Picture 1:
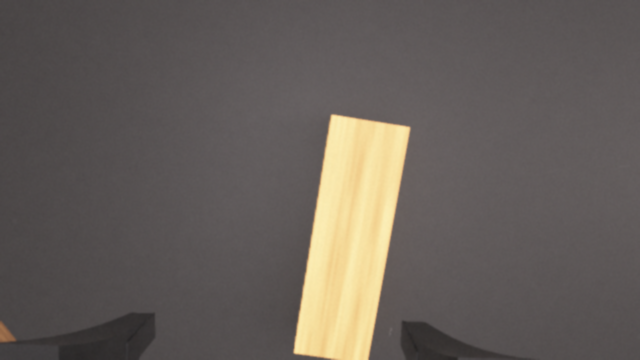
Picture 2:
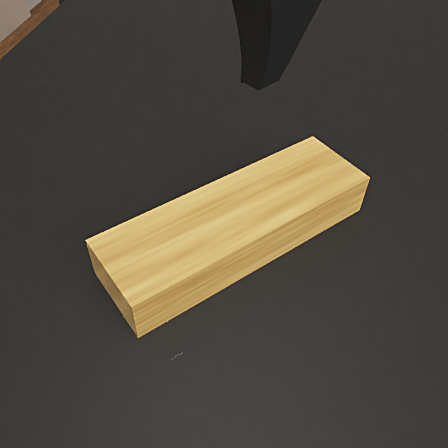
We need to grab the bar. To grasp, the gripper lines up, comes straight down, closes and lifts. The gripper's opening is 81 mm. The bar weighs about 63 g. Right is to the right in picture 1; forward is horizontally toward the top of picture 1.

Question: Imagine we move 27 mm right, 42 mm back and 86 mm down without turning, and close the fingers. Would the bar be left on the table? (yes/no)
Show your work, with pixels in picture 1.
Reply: Open fingertips: [270, 321] and [412, 325]
Their height above the table: 6 mm
Way in: clear.
The fingers overlap it by 16 mm from their tips.
Width at the pads: 39 mm
Once gripped, the pads press on it about 5° from head-on.
Weight: about 63 g
Center of mass: [348, 238], 51 mm horizontally from the middle of where it's gripped
The pads can hold that.
Answer: no

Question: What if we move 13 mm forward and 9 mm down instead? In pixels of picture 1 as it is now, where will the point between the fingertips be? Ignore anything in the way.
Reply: [280, 280]

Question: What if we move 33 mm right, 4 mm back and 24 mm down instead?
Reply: [368, 308]

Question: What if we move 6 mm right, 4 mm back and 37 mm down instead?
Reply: [301, 295]
